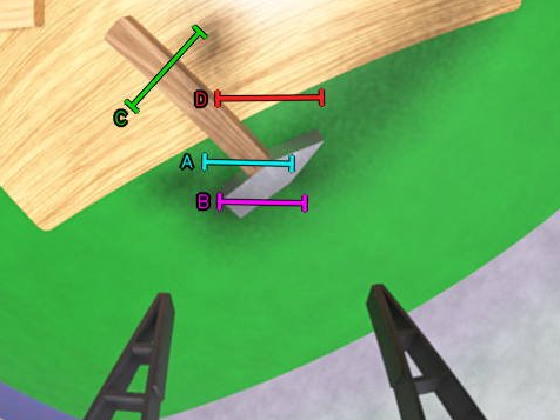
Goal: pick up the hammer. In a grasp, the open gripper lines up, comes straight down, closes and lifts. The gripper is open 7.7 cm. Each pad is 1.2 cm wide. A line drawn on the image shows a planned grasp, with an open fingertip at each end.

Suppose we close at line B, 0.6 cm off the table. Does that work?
No
